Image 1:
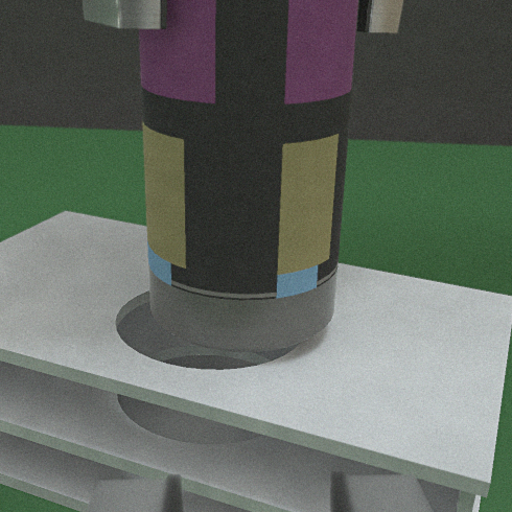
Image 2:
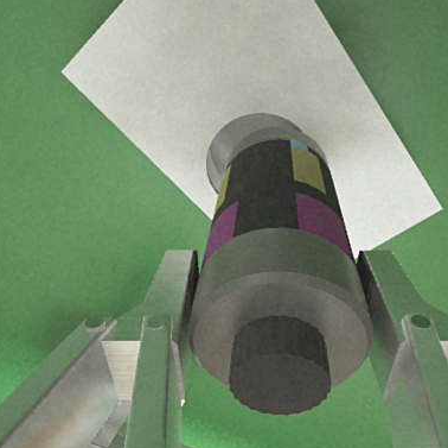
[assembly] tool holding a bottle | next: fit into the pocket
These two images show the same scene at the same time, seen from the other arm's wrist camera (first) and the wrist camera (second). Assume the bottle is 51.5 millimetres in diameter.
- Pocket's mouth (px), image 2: (259, 167)
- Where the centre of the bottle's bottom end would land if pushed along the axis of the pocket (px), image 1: (241, 320)
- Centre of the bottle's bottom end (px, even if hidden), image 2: (276, 176)
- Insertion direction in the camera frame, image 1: [-0.04, 0.91, 0.41]
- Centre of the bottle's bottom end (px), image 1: (242, 309)
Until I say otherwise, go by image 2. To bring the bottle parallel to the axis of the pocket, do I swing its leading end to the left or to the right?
Left
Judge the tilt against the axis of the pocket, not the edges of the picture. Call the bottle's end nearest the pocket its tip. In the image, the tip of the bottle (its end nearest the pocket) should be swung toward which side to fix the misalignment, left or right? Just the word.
left
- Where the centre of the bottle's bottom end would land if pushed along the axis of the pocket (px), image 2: (275, 173)
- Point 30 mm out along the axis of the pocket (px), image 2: (260, 196)
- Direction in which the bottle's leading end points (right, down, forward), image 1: [-0.01, 0.90, 0.43]
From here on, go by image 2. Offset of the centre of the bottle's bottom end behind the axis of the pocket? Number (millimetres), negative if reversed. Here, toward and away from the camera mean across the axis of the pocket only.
+4.1
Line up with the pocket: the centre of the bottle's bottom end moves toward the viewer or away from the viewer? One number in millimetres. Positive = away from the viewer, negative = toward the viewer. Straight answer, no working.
-4.1
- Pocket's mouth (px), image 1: (210, 320)
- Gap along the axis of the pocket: 3.6 mm
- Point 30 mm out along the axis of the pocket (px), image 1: (214, 220)
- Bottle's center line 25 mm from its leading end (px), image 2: (276, 202)
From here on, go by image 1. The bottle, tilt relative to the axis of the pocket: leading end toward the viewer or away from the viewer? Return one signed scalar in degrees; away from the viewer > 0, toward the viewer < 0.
+1
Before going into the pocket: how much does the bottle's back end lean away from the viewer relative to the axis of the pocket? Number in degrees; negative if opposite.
-1
